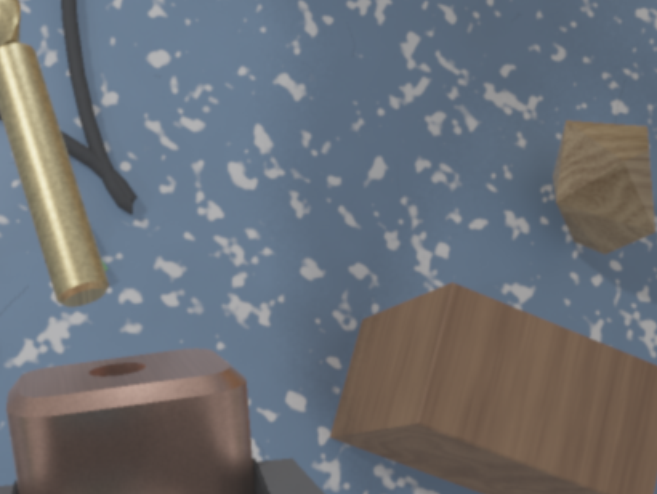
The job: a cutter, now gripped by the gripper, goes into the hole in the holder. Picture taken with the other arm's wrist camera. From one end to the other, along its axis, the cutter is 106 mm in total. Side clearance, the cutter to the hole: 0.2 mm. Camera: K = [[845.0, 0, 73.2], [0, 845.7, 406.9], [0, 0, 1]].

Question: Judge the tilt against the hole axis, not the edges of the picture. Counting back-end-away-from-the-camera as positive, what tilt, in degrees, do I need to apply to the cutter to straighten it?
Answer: -25 degrees

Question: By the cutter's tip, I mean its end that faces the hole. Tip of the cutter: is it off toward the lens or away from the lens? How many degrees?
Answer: Toward the lens, 25°

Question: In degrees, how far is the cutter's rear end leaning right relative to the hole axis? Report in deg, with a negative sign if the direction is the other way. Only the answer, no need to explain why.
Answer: -10

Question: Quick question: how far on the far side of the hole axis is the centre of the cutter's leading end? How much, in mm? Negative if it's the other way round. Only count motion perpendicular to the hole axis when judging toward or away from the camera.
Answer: 6

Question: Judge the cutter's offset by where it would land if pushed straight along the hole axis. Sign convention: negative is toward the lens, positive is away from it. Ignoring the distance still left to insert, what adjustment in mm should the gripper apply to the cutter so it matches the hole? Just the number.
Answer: -6

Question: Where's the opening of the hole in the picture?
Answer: (117, 369)

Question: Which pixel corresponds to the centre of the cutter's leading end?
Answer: (84, 297)

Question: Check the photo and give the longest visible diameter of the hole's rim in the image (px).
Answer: 58 px

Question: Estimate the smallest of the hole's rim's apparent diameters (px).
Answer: 12 px

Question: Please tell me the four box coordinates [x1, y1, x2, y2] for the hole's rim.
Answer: [88, 362, 146, 376]

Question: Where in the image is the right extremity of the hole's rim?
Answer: (146, 365)

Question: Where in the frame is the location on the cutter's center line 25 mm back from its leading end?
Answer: (44, 166)

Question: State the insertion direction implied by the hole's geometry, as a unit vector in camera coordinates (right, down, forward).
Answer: [0.13, 0.96, 0.25]

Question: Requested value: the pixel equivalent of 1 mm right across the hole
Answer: 6.1

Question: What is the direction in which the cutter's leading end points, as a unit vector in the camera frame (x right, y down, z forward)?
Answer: [0.28, 0.94, -0.20]

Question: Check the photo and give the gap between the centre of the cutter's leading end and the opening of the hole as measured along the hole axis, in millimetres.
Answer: 12 mm

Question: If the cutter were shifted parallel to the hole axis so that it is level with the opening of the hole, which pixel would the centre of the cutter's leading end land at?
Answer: (93, 365)

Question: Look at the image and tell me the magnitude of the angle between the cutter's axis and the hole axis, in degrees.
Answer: 27°
